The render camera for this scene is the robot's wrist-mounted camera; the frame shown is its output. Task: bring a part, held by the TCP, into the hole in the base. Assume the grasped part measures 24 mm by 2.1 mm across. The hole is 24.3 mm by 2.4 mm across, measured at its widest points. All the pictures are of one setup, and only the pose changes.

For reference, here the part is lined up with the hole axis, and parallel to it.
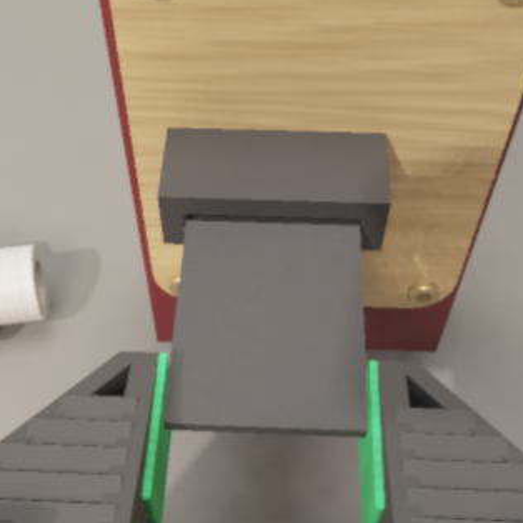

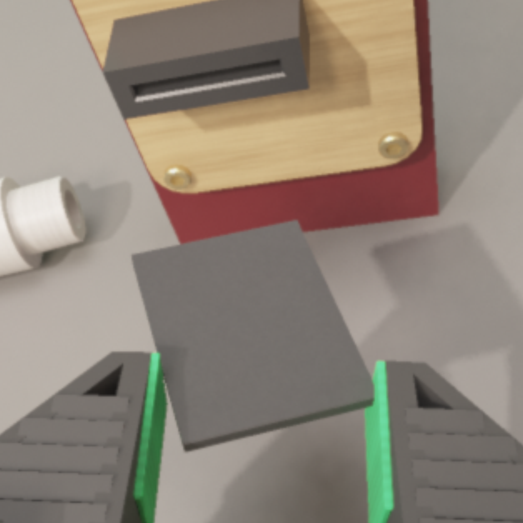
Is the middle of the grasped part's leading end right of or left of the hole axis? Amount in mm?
Right, 3.7 mm
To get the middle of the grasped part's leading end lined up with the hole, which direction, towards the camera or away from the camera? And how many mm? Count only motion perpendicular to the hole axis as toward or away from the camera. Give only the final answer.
Towards, 2.6 mm
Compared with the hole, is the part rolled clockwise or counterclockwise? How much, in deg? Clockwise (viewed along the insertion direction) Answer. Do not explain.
Clockwise, 13 degrees
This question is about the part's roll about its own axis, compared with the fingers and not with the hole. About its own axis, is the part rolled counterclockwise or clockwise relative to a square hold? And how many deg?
Counterclockwise, 1 degree
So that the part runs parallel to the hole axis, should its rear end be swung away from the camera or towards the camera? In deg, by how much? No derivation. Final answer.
Away, 7 degrees
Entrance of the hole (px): x=206, y=80
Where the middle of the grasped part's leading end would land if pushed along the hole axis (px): x=227, y=97
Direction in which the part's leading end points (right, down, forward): [-0.27, -0.76, 0.59]

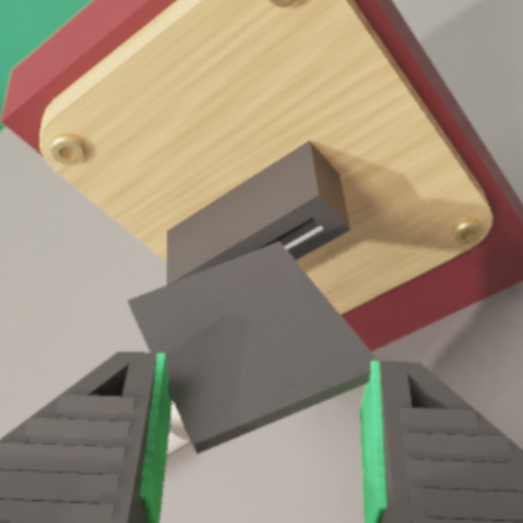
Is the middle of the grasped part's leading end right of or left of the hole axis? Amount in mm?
Left, 8.0 mm
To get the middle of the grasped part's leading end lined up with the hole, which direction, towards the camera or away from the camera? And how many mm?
Away, 11.5 mm
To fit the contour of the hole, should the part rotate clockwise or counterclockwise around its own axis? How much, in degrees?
Counterclockwise, 28 degrees
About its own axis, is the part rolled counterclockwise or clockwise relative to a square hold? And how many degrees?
Counterclockwise, 13 degrees
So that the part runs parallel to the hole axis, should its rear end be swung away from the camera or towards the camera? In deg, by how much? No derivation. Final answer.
Away, 14 degrees
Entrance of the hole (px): x=255, y=258
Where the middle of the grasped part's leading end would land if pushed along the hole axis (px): x=203, y=209
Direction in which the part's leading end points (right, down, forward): [-0.34, -0.57, 0.75]

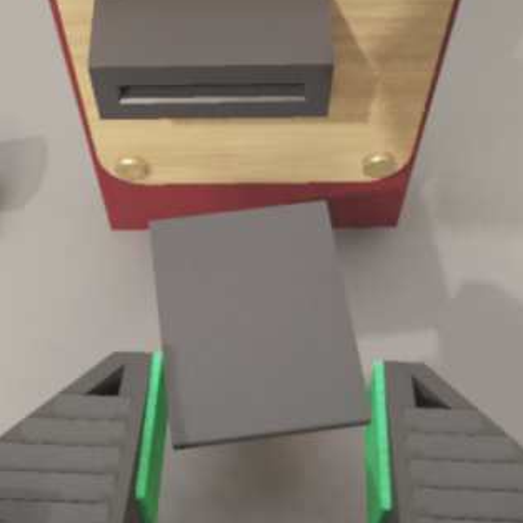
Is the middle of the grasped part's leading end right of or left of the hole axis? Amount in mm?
Right, 3.5 mm
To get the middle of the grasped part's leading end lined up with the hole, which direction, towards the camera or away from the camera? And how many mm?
Towards, 8.7 mm
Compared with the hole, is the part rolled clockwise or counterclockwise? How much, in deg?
0 degrees
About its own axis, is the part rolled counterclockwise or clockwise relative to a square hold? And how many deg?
0 degrees
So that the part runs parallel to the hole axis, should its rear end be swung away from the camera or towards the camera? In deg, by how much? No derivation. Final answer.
0 degrees
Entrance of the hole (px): x=212, y=93
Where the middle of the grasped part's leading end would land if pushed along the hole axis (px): x=237, y=138
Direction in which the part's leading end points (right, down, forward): [-0.13, -0.90, 0.42]

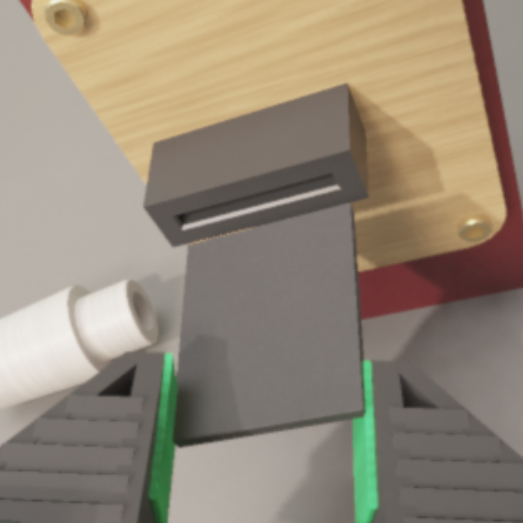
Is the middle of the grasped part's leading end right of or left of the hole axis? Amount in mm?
Right, 2.2 mm
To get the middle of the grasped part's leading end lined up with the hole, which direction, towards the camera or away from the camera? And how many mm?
Away, 1.3 mm
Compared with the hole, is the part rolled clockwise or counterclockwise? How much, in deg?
Clockwise, 1 degree
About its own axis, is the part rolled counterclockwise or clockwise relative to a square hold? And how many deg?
Counterclockwise, 22 degrees
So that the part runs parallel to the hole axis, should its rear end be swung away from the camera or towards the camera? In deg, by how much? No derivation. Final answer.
Away, 1 degree
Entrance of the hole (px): x=254, y=202
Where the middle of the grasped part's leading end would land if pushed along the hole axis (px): x=269, y=197
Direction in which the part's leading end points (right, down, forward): [0.03, -0.84, 0.55]

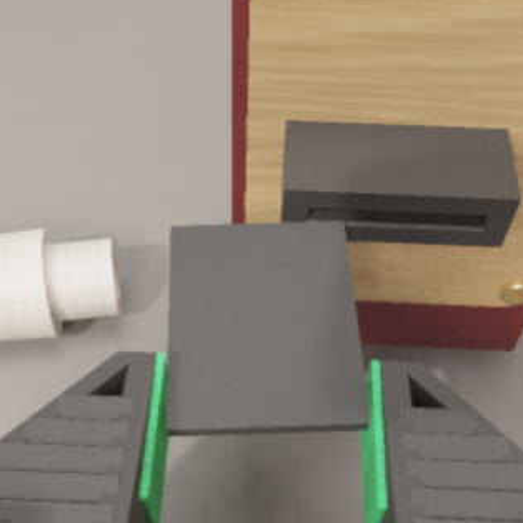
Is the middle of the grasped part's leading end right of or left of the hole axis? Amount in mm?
Left, 19.2 mm
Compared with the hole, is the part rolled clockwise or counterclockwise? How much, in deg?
Counterclockwise, 1 degree
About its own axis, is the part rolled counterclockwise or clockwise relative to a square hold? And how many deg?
0 degrees
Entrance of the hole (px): x=396, y=219
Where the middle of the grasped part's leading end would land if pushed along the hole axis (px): x=257, y=221
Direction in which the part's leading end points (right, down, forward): [-0.03, -0.84, 0.54]

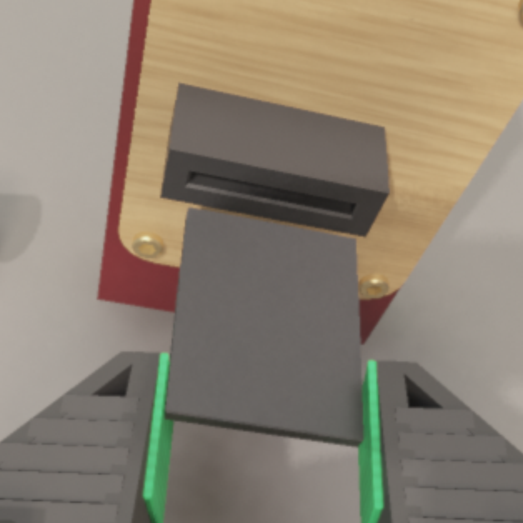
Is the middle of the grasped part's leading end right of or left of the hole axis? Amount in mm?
Left, 0.1 mm
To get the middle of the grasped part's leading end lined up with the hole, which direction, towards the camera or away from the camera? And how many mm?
0.0 mm
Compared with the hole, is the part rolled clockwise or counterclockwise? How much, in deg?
0 degrees
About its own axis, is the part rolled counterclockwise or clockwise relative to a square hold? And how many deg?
Clockwise, 13 degrees
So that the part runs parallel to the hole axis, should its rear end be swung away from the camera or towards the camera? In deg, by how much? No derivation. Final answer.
0 degrees
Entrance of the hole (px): x=273, y=195
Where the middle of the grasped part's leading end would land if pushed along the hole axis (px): x=272, y=195
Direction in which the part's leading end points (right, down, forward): [0.05, -0.84, 0.54]

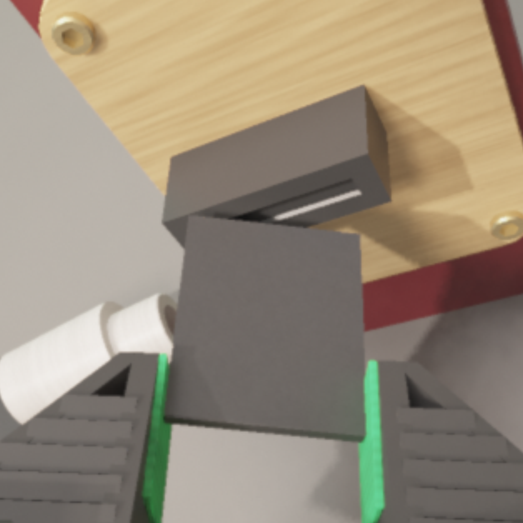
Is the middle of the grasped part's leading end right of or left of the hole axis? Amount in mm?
Right, 0.1 mm
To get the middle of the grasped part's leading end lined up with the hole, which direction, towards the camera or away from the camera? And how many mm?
Towards, 0.1 mm
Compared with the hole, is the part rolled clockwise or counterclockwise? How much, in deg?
Clockwise, 33 degrees
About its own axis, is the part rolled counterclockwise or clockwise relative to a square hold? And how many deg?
Clockwise, 6 degrees
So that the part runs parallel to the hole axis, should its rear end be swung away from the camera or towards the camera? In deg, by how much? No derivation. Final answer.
Away, 1 degree
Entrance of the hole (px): x=273, y=212
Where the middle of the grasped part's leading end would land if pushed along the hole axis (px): x=274, y=213
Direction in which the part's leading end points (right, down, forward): [0.06, -0.83, 0.55]
